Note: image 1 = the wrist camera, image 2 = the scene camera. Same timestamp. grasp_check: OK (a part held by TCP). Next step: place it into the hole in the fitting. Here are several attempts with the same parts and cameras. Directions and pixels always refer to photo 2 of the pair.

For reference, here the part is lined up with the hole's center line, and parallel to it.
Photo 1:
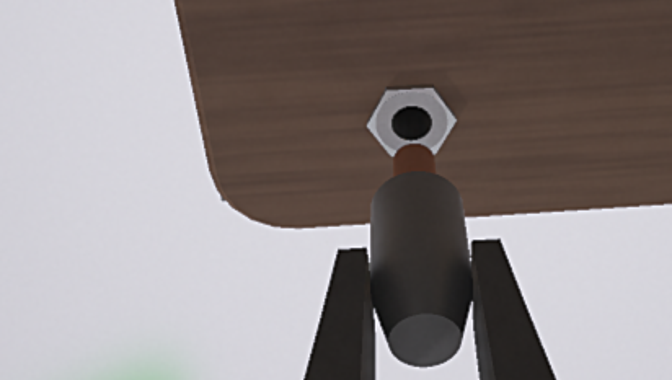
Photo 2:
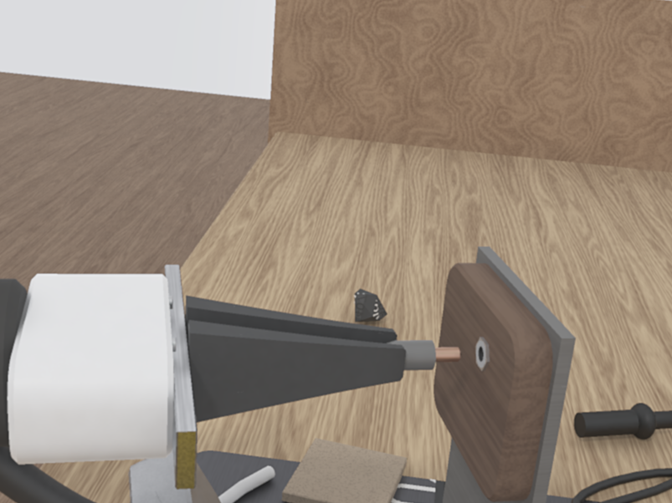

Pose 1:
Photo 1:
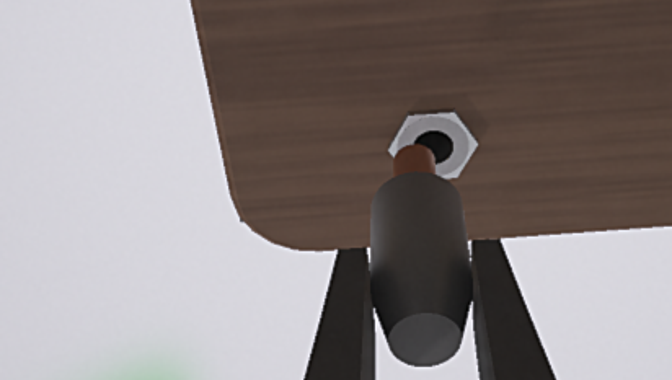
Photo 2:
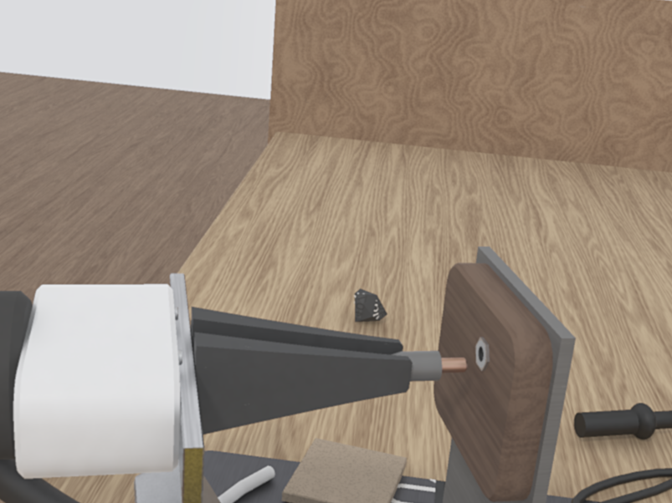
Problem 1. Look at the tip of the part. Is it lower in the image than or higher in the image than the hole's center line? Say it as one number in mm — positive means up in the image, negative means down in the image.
-3.9
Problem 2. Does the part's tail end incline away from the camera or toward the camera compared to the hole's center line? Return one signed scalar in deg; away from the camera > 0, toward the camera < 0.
0
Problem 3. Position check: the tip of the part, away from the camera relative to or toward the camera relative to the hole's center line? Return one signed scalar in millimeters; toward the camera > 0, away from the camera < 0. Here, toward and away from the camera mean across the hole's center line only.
1.2

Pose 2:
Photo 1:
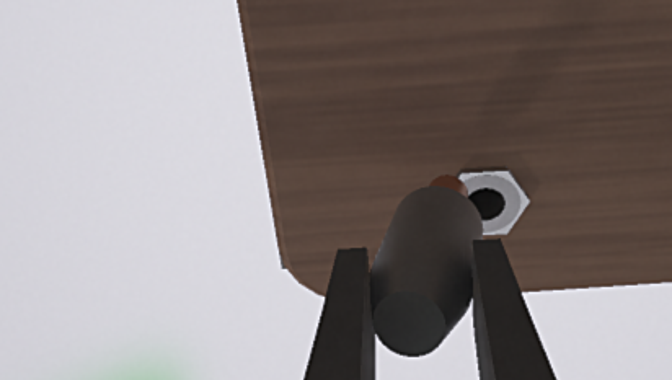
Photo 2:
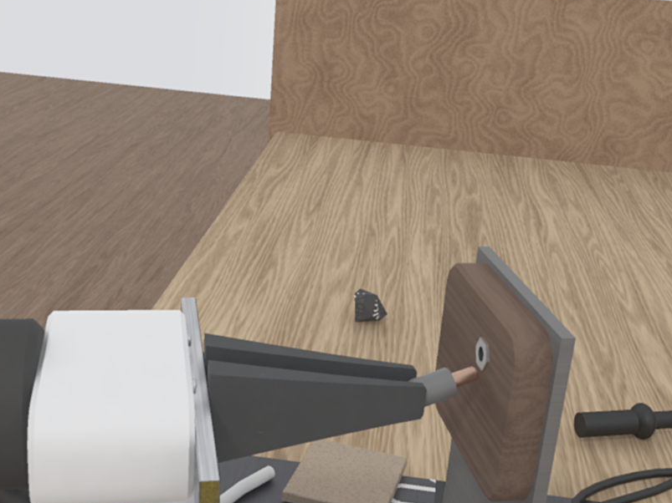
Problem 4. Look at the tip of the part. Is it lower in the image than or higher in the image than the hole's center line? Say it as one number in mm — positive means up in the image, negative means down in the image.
-6.9
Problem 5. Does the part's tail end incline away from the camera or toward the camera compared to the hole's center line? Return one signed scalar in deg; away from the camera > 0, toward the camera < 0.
-4
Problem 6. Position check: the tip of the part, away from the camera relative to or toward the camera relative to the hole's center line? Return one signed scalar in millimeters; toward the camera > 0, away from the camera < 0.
2.3

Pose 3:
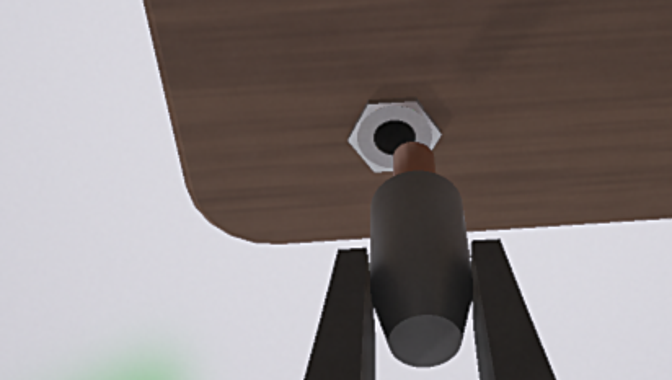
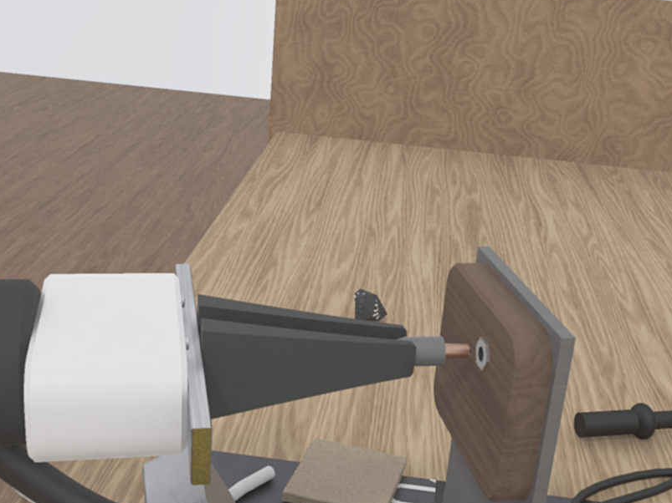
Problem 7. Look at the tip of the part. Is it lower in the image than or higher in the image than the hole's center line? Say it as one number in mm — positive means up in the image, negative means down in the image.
1.4
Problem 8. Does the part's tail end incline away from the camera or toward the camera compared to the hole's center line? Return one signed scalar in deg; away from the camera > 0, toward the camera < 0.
0
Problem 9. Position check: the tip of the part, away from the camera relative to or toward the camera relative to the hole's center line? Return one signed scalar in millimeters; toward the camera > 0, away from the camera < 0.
-2.0
